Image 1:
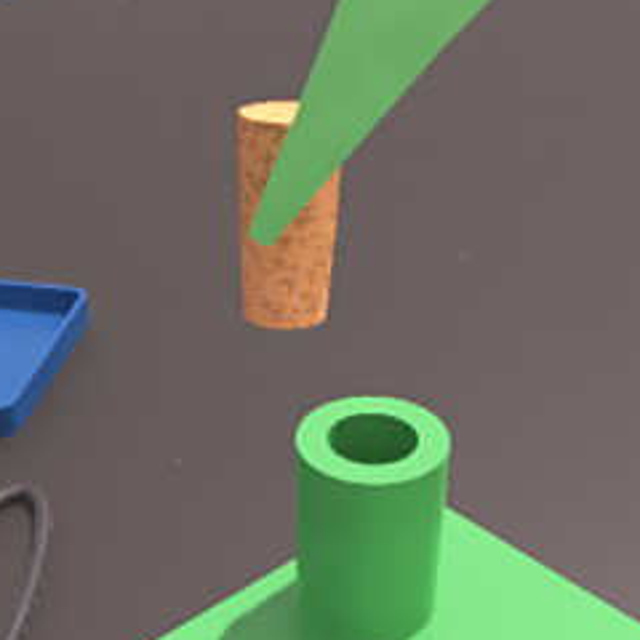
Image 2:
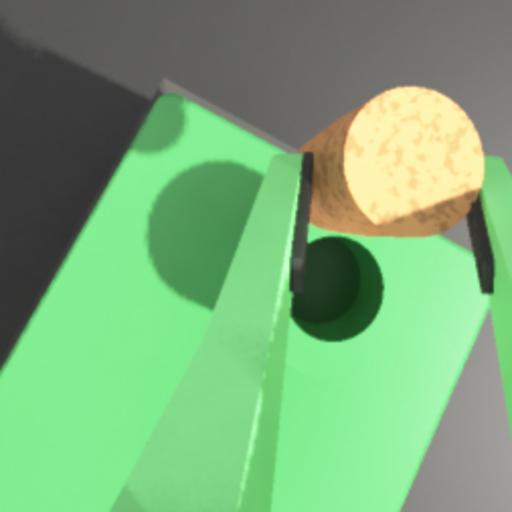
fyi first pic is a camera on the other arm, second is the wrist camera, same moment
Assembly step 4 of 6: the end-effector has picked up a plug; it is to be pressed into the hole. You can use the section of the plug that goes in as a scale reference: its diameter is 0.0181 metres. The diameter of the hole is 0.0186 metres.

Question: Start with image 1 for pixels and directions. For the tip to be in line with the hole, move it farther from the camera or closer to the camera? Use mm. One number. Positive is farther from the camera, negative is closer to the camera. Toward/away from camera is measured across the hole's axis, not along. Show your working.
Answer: Tip at (284, 315), hole at (372, 438)
Gap along the axis ≈ 26.3 mm
Pushed straight in, it lands at (285, 427)
Its miss has a component of 9.9 px farther from the camera
Scale that way ≈ 2.79 px/mm
Offset = 9.9 / 2.79 = 3.5 mm
Answer: -3.5

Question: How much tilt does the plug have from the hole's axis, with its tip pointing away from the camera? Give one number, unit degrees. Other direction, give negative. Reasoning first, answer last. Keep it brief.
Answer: If it were straight, the plug would be seen about 60° from end-on
It's seen about 71° from end-on
Its rear end leans 71 - 60 = 11° farther from the camera, so its tip points closer to the camera
Answer: -11

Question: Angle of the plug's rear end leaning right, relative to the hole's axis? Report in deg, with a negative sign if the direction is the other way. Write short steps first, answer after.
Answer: Tip at (284, 315)
30 mm back along its center line: (290, 159)
If it were straight, that would be at (283, 169)
The difference has a component of 5.4 px right
At about 5.5 px/mm, that's 5.4 / 5.5 = 1.0 mm
Its rear end leans asin(1.0 / 30) = 2° that way, so its tip points left
Answer: 2

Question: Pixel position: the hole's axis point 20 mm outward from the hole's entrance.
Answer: (376, 353)

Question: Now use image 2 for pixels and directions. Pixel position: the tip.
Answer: (335, 181)

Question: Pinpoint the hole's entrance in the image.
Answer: (334, 288)

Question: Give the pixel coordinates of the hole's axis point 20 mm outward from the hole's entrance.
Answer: (344, 295)

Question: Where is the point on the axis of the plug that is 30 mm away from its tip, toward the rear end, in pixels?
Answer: (394, 166)

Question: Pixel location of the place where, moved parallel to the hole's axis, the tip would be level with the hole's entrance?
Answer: (322, 187)

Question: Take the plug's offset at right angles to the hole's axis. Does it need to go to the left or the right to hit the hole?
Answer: right
